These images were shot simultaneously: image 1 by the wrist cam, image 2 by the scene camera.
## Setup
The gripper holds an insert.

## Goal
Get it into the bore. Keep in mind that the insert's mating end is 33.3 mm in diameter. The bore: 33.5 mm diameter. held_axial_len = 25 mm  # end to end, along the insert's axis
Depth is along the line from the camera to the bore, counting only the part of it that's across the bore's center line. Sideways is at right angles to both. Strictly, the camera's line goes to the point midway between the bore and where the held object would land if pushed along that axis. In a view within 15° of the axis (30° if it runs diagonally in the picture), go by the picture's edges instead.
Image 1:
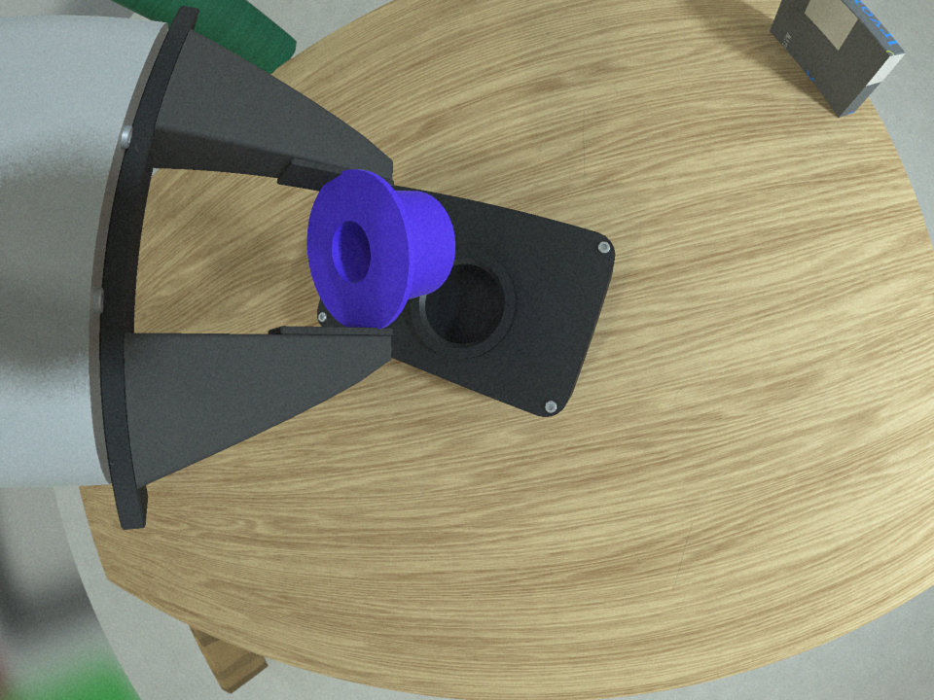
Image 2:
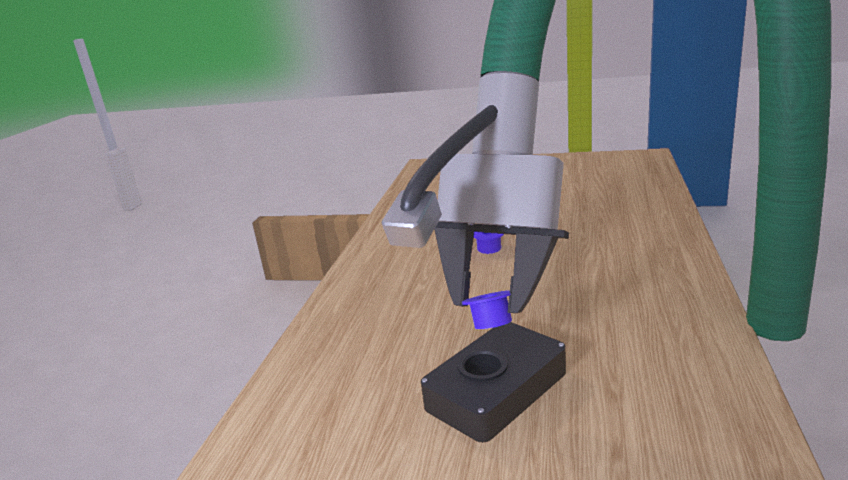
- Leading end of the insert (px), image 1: (413, 243)
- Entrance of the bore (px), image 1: (460, 302)
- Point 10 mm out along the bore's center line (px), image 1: (451, 299)
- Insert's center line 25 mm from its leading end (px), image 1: (350, 252)
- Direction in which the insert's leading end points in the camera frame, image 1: [0.58, -0.28, 0.76]
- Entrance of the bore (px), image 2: (482, 362)
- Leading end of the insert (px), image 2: (493, 324)
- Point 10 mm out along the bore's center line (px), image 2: (481, 353)
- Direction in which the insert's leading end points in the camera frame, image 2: [0.22, 0.98, -0.01]
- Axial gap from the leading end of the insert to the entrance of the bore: 44 mm
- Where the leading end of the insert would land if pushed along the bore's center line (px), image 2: (496, 365)
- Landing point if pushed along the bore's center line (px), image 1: (460, 270)
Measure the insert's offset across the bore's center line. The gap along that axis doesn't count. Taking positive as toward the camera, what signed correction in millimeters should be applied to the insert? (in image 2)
-5 mm
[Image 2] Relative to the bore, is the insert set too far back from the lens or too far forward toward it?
Too far forward toward the lens, 5 mm.
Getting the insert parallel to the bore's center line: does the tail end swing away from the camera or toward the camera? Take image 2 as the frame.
Toward
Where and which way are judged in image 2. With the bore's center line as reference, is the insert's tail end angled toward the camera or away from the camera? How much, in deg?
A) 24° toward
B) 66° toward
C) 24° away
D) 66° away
C
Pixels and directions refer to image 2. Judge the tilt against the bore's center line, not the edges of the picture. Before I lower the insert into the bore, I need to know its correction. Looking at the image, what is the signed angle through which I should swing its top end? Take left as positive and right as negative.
-8°
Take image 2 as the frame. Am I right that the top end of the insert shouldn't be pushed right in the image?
No
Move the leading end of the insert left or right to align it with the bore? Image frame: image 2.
Left
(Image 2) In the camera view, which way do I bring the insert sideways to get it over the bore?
To the left
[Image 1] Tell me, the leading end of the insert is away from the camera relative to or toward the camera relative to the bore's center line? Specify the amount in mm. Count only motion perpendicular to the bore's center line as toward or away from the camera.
Away, 6 mm
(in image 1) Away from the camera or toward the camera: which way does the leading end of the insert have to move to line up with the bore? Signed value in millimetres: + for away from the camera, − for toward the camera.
-6
